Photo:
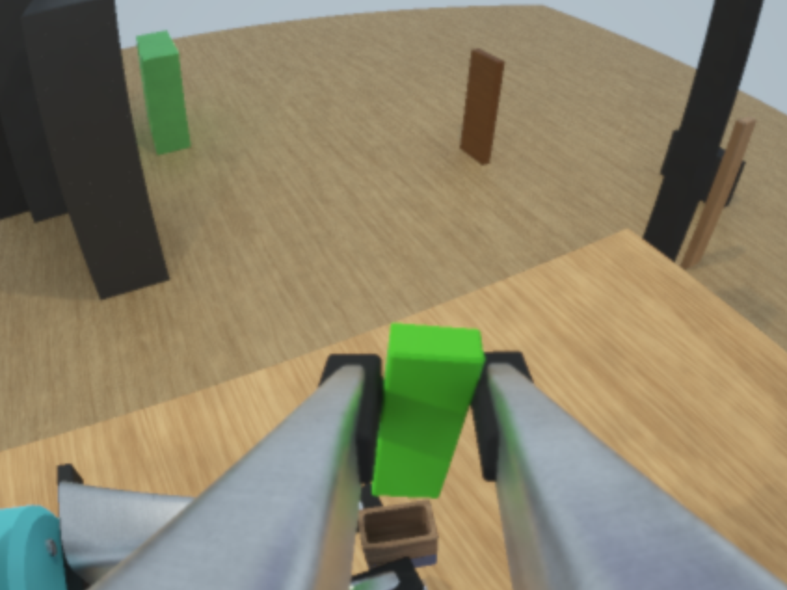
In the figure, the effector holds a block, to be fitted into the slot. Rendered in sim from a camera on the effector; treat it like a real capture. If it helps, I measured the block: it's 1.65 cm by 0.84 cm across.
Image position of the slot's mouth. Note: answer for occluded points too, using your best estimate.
(396,524)
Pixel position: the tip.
(405,483)
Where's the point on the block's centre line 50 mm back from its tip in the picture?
(434,353)
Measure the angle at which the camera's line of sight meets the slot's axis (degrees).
22 deg
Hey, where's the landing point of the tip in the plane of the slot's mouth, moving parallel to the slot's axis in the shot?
(407,513)
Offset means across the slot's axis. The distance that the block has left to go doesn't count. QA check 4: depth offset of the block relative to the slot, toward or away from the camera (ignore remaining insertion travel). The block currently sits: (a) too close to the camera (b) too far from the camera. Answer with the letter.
b
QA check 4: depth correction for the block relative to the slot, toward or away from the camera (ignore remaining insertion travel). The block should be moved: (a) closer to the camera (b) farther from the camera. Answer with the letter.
a
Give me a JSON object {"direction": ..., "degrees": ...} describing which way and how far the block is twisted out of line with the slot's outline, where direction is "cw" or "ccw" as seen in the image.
{"direction": "cw", "degrees": 10}
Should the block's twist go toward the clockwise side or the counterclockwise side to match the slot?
counterclockwise
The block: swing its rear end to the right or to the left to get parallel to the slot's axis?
left
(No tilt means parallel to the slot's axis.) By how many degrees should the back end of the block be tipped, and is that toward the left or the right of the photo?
7°, toward the left.
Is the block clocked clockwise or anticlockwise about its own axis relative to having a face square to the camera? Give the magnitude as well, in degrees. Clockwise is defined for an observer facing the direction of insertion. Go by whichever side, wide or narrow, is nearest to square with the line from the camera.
anticlockwise, 11 deg
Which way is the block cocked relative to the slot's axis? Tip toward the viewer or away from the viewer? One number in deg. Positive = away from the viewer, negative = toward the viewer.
-1
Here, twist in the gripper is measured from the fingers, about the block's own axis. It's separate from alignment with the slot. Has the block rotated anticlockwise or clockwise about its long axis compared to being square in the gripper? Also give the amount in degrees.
0 deg
